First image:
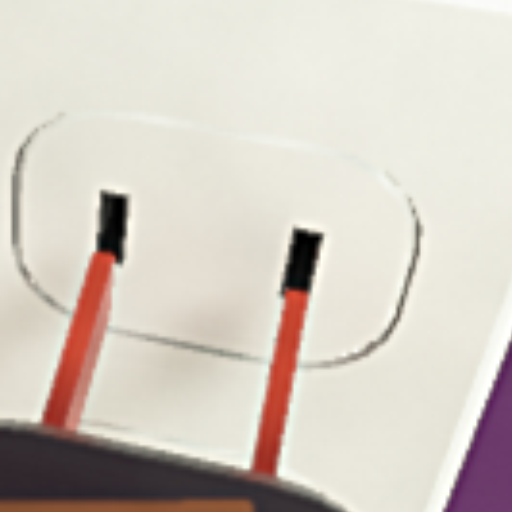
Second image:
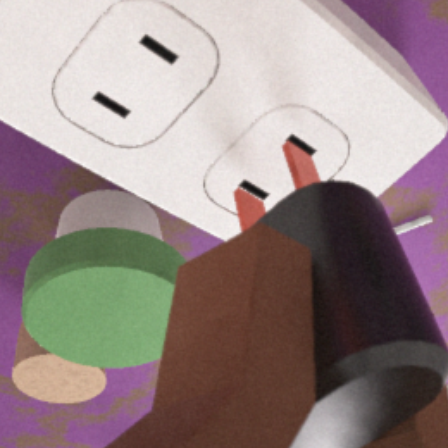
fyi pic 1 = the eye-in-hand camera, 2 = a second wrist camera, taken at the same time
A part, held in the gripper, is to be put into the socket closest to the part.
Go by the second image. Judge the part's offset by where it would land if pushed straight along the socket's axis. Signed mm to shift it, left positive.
-1.2 mm
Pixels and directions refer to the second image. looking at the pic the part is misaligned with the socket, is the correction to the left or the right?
to the right
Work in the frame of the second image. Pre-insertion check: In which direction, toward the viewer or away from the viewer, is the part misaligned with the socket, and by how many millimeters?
Toward the viewer, 1.7 mm
